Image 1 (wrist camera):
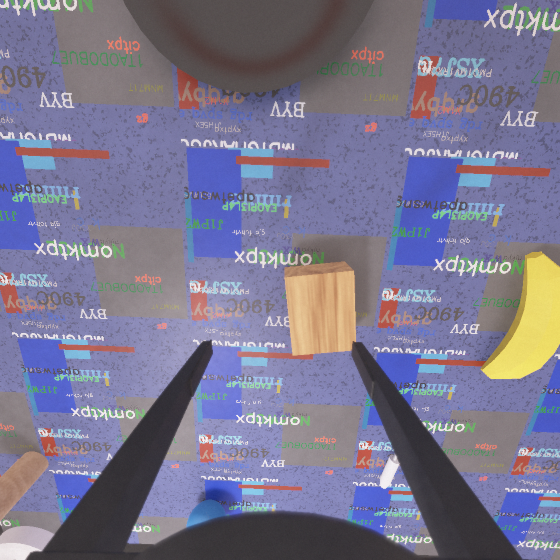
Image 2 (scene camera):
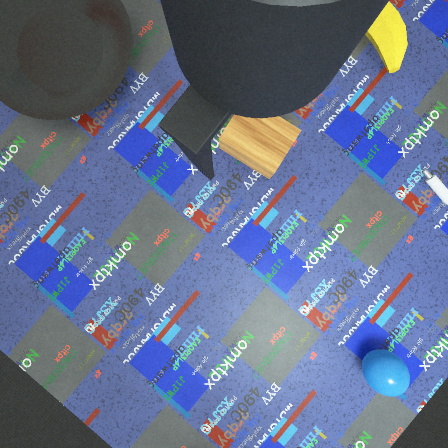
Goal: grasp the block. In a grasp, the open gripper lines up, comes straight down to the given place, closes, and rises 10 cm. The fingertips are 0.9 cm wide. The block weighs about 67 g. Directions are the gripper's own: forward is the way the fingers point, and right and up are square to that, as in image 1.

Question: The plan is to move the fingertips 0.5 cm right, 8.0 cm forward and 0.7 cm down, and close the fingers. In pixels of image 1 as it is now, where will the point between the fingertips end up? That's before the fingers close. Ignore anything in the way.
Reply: (288, 306)

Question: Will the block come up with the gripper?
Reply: No.

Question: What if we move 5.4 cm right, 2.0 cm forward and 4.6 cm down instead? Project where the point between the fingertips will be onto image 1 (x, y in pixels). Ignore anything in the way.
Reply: (359, 391)

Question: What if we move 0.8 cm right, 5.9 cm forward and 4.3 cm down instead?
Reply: (291, 356)

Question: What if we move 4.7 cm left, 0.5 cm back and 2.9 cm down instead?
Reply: (201, 395)

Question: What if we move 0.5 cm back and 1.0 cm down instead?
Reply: (281, 367)

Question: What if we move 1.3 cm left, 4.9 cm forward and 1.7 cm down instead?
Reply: (265, 333)

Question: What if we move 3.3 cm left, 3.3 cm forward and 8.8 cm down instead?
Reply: (238, 424)

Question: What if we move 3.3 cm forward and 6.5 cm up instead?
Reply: (282, 227)
